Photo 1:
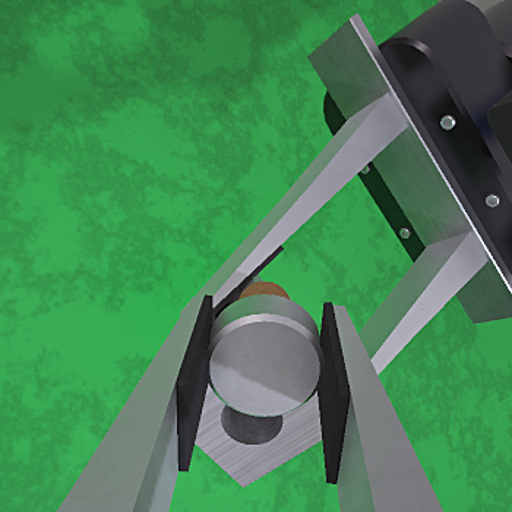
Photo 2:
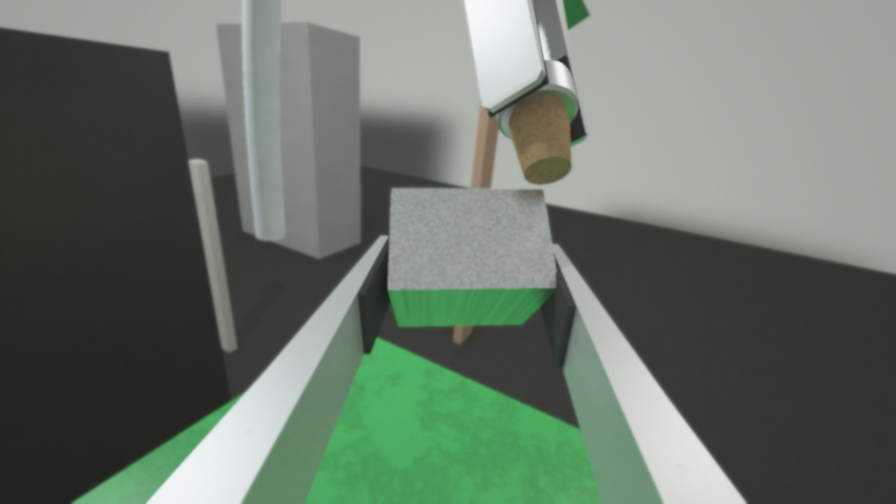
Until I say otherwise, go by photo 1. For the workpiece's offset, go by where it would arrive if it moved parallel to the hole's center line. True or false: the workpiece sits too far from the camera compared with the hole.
False
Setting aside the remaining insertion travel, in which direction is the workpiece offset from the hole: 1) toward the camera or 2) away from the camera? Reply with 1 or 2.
1
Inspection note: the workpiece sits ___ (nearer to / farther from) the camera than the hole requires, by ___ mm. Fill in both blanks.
Nearer to, 35.0 mm
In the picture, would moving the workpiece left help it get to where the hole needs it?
Yes
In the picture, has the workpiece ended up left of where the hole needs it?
No
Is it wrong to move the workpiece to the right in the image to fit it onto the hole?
Yes
